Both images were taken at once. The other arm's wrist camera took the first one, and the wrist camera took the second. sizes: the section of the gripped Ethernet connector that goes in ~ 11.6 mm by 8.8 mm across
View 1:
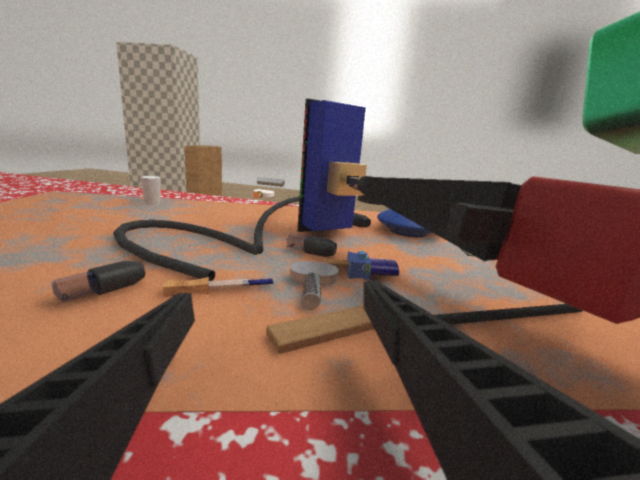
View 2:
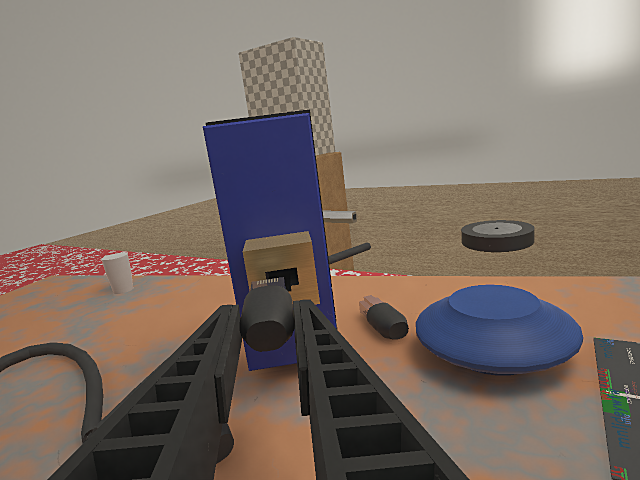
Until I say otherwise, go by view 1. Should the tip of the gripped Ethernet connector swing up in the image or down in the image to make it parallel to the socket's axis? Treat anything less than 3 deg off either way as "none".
none
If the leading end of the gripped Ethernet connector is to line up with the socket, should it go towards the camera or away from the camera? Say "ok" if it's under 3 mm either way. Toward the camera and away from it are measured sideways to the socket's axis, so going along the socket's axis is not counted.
away
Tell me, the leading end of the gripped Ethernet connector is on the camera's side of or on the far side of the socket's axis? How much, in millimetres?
camera's side, 5 mm
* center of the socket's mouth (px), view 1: (352, 180)
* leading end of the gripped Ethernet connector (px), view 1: (353, 181)
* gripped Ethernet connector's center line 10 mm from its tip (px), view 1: (361, 183)
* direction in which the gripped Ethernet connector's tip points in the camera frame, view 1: [-0.50, -0.30, 0.81]
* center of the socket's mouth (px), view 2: (282, 278)
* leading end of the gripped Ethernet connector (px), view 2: (269, 287)
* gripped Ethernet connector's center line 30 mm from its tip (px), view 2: (267, 323)
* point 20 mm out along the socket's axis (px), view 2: (282, 297)
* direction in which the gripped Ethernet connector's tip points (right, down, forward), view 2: [-0.10, -0.24, 0.97]
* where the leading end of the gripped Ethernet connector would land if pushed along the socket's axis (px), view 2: (269, 279)
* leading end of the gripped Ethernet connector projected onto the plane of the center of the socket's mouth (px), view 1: (347, 179)
